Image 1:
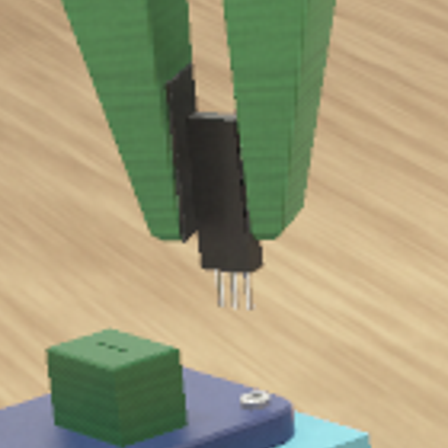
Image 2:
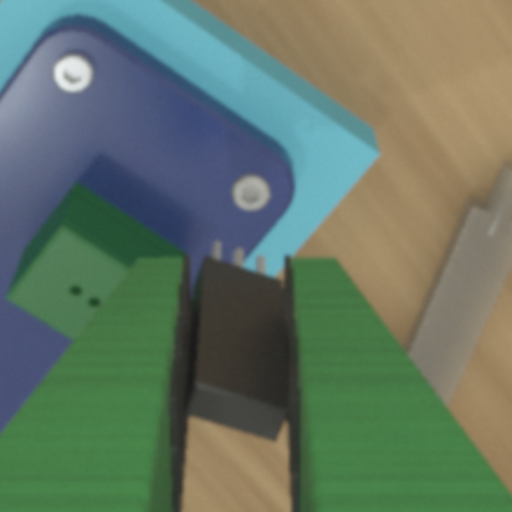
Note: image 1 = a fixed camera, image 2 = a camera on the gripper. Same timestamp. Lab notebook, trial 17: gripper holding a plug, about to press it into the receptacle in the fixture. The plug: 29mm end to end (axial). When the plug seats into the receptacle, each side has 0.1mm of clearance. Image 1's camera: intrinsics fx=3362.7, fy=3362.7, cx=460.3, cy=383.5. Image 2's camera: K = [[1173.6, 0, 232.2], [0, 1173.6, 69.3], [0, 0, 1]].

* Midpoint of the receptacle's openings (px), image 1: (112, 347)
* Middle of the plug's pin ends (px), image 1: (236, 308)
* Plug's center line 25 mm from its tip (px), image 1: (219, 140)
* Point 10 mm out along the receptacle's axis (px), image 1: (104, 280)
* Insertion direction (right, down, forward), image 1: [0.08, 0.95, 0.31]
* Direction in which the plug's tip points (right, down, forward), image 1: [0.08, 0.95, 0.31]
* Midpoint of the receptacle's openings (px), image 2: (94, 302)
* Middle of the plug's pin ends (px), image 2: (238, 252)
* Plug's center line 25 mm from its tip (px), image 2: (236, 388)
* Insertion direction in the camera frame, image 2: [0.01, -0.34, 0.94]
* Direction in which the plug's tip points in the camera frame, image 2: [0.01, -0.34, 0.94]
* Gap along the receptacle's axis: 3.0 mm
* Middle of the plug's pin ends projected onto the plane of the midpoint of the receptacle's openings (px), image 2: (239, 238)
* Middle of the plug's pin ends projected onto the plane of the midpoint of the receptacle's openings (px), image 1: (238, 328)
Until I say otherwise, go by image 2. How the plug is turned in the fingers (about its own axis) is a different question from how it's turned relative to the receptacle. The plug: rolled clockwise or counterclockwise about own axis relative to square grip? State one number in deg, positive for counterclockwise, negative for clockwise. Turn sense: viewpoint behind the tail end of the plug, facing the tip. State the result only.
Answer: -20
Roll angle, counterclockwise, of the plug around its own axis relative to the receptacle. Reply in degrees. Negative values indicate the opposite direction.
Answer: 17
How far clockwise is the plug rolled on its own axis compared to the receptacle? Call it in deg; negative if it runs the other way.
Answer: -17
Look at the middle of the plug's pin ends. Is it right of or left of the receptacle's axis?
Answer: Right
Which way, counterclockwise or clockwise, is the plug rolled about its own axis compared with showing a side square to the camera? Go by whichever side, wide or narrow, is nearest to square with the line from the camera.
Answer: Clockwise
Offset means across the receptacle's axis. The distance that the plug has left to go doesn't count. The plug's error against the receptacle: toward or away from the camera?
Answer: Toward
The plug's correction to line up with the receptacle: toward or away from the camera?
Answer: Away
